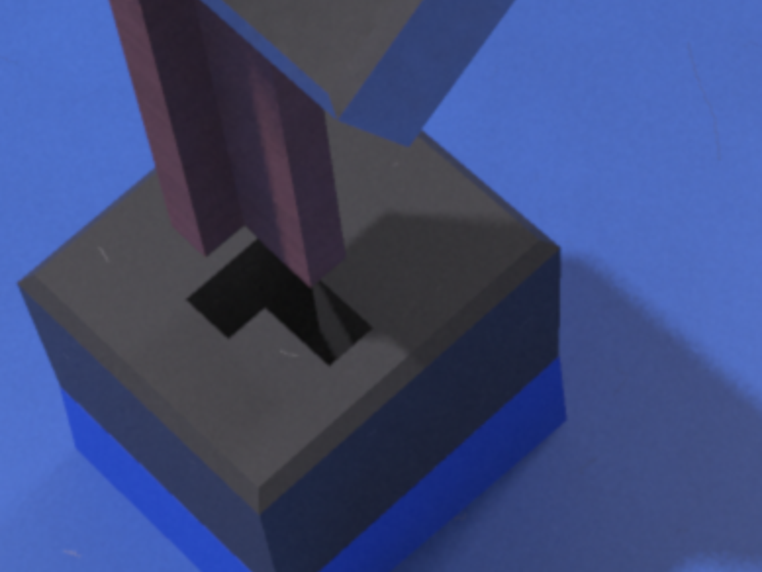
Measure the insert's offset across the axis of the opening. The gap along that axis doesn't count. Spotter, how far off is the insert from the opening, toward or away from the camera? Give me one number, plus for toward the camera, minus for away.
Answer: -0.7 mm
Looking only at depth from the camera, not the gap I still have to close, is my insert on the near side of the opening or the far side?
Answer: It's on the far side.
